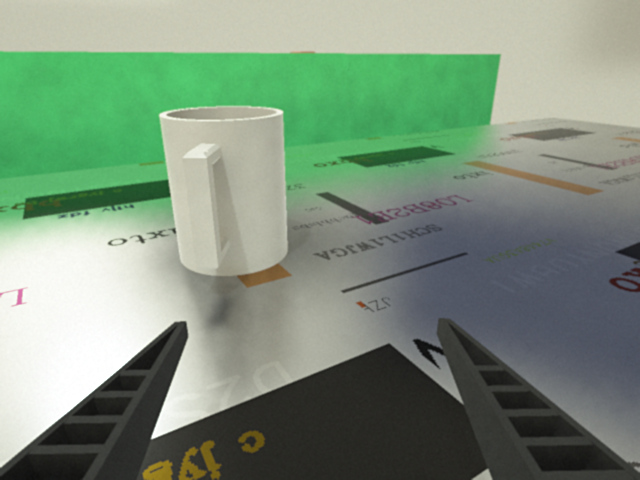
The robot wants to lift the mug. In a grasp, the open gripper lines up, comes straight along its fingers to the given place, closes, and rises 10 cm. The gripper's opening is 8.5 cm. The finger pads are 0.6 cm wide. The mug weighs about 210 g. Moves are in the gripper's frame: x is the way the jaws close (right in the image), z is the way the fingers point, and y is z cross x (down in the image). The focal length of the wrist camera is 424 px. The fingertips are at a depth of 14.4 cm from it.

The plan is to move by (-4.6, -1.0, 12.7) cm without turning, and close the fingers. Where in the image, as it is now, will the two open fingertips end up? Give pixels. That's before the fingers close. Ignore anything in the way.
(164, 192) and (306, 191)

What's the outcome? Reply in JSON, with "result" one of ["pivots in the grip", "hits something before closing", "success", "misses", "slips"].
{"result": "success"}
